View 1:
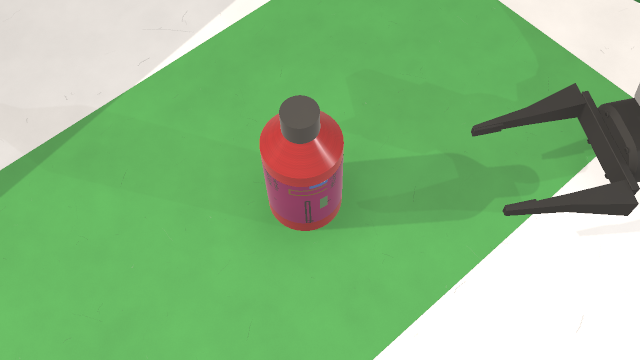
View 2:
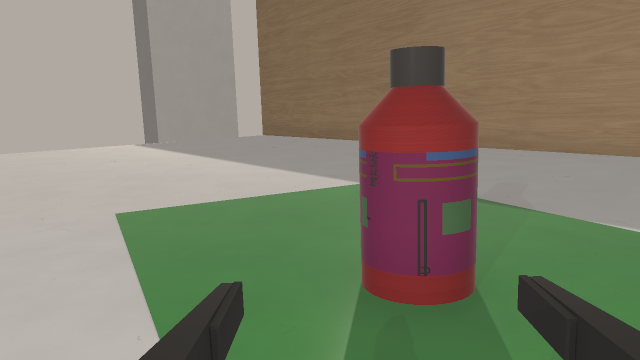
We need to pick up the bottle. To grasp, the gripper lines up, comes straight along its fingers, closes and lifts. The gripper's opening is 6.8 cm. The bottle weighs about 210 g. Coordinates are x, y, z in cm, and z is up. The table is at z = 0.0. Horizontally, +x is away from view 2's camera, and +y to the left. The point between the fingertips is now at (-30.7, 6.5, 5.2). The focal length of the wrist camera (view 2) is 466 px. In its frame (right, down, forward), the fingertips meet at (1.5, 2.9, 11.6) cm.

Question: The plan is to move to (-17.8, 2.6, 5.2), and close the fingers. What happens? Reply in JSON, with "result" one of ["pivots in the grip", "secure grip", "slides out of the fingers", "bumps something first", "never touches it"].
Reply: {"result": "secure grip"}

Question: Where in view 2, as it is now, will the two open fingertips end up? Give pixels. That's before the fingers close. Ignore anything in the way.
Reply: (356, 194) and (487, 191)

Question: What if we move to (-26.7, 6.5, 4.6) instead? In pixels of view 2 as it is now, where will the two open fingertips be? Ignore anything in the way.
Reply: (263, 266) and (466, 262)

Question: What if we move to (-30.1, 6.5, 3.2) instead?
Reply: (251, 357) and (504, 352)

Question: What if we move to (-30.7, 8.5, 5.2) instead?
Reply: (162, 300) and (434, 294)
